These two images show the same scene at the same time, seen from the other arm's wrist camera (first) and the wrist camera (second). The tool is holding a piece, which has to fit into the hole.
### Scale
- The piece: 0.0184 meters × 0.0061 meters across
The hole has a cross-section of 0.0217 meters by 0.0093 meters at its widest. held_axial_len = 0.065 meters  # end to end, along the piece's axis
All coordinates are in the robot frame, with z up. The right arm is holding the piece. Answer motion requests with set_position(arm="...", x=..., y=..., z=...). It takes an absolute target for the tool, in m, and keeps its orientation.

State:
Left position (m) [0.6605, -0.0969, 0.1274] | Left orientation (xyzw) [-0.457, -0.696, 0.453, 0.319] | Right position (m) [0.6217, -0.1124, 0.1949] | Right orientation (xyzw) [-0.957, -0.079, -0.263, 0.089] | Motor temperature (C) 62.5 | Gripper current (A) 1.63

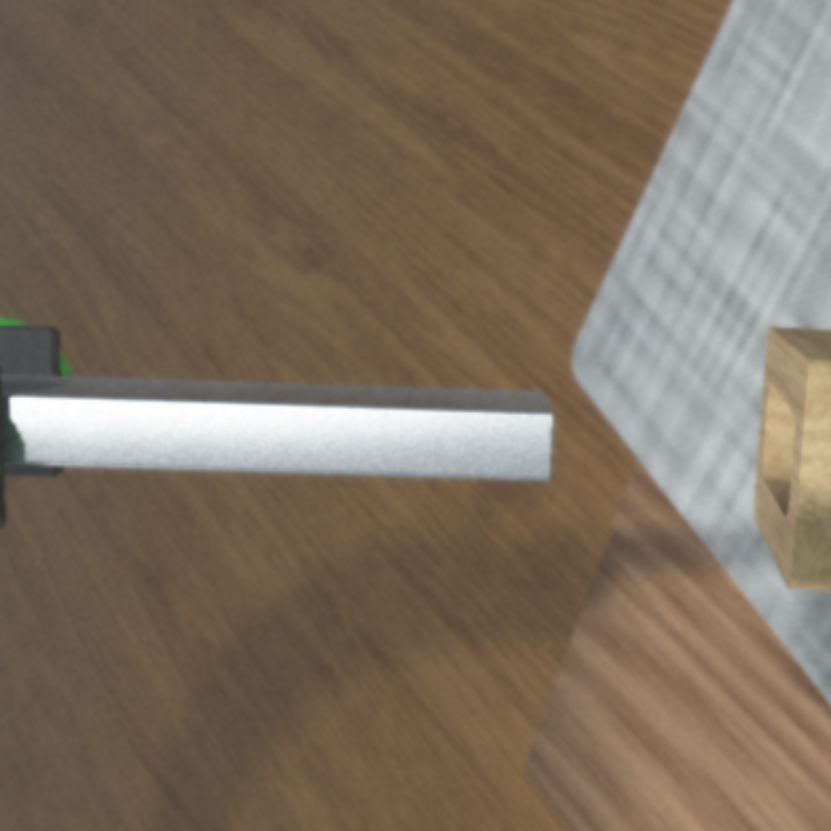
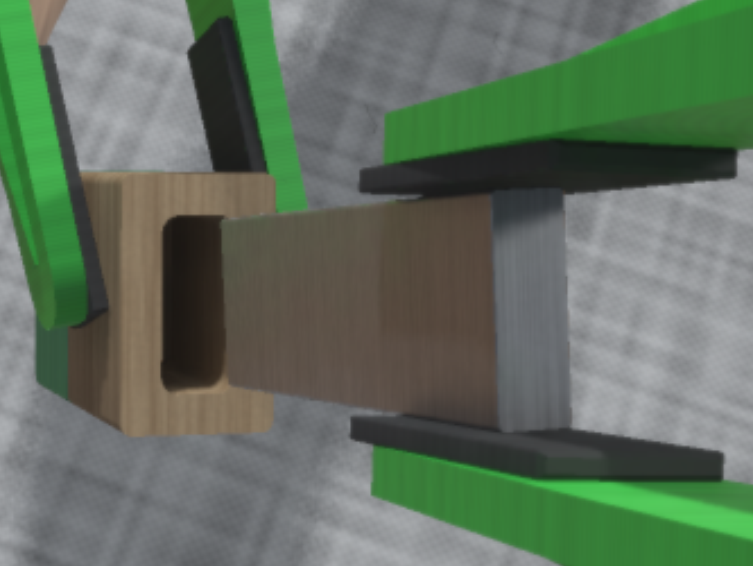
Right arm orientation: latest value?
[-0.957, -0.079, -0.263, 0.089]
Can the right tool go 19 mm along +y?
set_position(arm="right", x=0.6217, y=-0.0934, z=0.1949)
